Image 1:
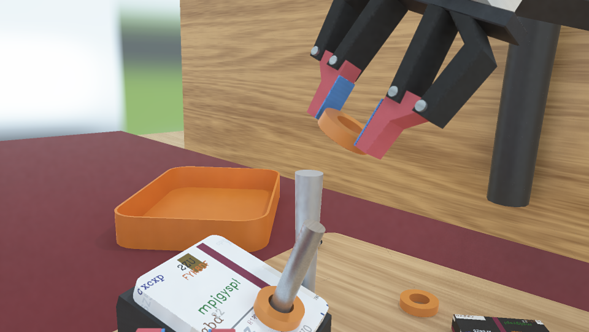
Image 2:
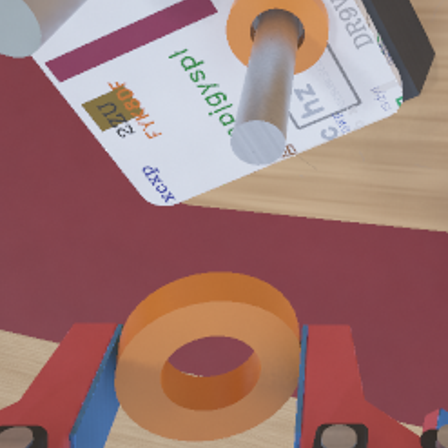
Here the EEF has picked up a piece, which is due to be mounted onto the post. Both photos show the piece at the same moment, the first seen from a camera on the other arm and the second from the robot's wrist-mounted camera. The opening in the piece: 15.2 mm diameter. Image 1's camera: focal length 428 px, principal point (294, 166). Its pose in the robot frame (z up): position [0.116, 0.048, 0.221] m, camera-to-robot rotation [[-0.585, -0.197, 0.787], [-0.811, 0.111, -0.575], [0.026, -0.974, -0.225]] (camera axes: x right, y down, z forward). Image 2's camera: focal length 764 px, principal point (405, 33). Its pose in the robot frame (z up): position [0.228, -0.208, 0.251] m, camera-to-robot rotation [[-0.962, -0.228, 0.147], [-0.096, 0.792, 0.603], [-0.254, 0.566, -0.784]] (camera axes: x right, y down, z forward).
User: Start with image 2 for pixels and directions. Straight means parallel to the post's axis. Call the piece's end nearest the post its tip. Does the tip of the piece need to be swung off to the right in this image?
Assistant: Yes.

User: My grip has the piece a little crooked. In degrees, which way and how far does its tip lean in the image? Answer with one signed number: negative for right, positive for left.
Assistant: 8°

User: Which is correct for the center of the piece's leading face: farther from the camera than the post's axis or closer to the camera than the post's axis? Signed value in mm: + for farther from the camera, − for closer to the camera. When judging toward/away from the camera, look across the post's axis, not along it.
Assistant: +4.3

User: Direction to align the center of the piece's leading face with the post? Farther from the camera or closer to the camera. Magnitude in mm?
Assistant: Closer, 4.3 mm

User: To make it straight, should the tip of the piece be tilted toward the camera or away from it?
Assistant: The tip should be tilted 6° toward the camera.

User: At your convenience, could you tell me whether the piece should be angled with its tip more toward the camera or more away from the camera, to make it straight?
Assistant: Toward

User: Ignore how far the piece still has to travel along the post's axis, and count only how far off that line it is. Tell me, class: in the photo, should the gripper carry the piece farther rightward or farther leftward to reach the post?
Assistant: It should carry it farther rightward.

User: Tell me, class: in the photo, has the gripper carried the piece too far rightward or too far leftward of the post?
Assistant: It has carried it too far leftward.
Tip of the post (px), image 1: (314, 225)
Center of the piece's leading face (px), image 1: (343, 136)
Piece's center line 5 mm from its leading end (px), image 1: (348, 128)
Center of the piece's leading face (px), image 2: (211, 341)
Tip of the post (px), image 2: (258, 143)
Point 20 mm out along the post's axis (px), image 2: (247, 203)
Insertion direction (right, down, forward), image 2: [-0.07, -0.46, 0.89]
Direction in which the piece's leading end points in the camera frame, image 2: [-0.23, -0.39, 0.89]
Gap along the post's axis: 49.8 mm
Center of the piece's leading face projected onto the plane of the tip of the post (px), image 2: (246, 157)
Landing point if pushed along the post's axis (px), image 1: (306, 223)

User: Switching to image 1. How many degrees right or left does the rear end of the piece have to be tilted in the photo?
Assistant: 10° left.
